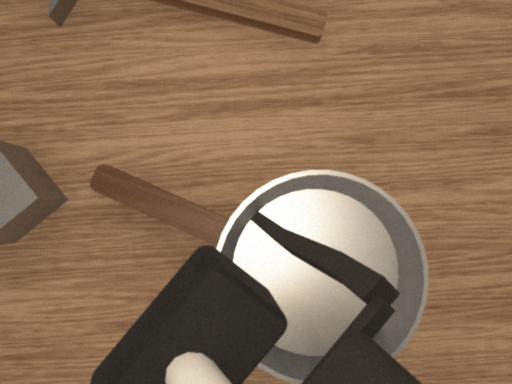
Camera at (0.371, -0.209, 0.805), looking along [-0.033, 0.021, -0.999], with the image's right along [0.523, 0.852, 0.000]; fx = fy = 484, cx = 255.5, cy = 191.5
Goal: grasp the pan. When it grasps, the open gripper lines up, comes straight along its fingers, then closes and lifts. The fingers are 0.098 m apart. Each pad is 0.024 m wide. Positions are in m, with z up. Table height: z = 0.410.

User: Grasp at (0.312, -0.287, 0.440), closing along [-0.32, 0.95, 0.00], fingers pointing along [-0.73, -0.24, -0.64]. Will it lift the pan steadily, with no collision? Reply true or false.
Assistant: false
